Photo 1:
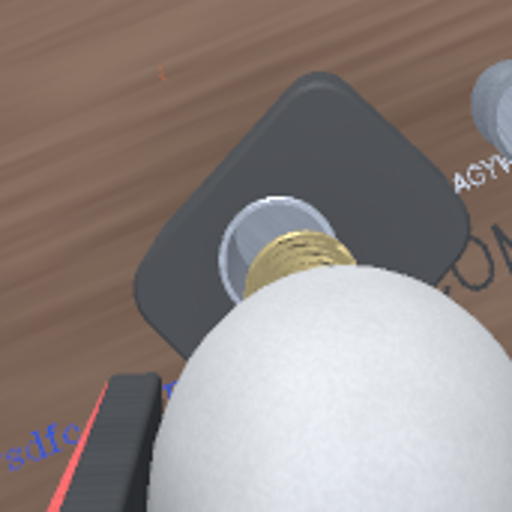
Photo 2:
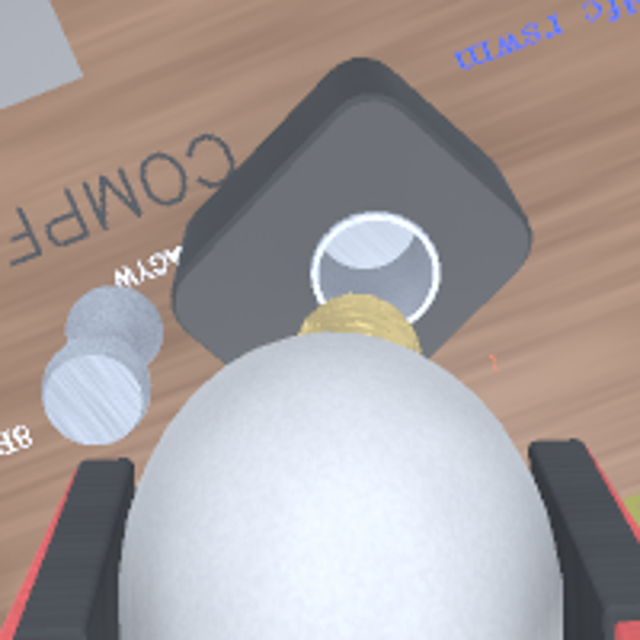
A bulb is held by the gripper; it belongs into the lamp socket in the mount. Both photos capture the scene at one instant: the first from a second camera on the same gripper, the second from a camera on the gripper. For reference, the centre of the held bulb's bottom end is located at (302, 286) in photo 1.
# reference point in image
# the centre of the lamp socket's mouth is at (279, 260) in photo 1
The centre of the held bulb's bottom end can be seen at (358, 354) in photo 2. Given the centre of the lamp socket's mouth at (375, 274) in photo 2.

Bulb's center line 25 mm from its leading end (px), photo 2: (351, 425)
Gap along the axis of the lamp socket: 25.7 mm
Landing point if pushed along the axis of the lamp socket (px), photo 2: (349, 284)
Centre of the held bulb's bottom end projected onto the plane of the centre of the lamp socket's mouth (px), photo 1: (303, 249)

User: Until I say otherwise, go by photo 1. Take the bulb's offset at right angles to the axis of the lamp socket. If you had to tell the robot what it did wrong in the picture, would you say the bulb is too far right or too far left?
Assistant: I'd say it's too far right.

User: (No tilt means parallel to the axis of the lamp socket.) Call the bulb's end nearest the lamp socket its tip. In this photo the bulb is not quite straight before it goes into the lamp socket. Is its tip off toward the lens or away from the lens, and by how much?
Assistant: Toward the lens, 7°

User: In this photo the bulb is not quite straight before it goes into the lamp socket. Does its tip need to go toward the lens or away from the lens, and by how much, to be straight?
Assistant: Away from the lens, 7°

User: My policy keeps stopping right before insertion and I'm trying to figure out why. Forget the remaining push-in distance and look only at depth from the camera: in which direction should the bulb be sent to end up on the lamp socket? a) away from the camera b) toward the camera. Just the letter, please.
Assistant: a

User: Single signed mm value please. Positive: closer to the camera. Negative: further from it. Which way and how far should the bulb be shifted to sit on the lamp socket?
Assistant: -3.0

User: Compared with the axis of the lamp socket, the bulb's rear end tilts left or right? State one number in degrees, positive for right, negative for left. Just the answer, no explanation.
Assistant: 8

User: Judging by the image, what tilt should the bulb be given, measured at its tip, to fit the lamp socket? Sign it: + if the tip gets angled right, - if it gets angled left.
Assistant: 8°
